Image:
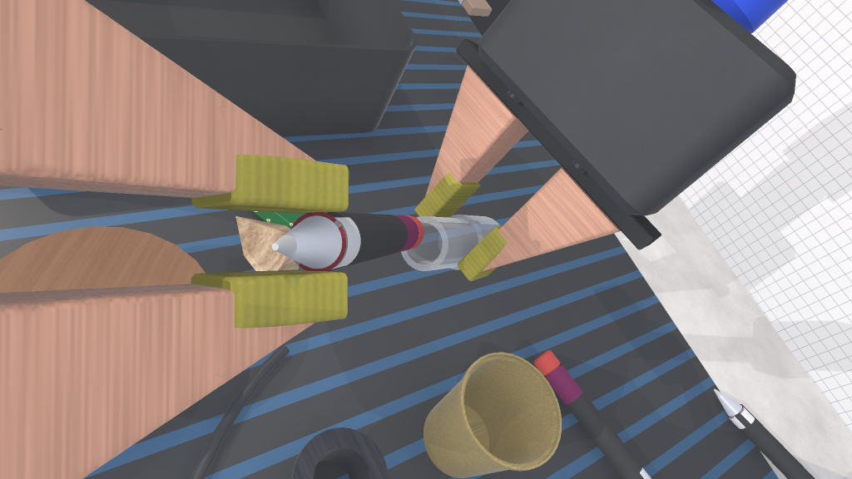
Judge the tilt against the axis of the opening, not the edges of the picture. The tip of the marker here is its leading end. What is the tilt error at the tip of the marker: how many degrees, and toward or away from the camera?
18° away from the camera
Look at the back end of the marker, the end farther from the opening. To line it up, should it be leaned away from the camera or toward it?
Away
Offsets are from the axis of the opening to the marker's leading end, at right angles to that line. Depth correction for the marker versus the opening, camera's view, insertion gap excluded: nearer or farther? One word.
nearer
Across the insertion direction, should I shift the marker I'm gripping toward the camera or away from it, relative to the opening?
I should shift it toward the camera.
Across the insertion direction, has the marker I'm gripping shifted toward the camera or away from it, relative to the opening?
It has shifted away from the camera.
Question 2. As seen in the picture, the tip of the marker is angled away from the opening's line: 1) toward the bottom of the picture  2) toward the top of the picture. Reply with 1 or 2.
2
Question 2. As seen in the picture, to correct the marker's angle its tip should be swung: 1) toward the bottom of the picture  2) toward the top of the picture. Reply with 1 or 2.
1
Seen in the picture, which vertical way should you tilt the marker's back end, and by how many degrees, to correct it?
Up, 2°
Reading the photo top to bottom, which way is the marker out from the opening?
Toward the top
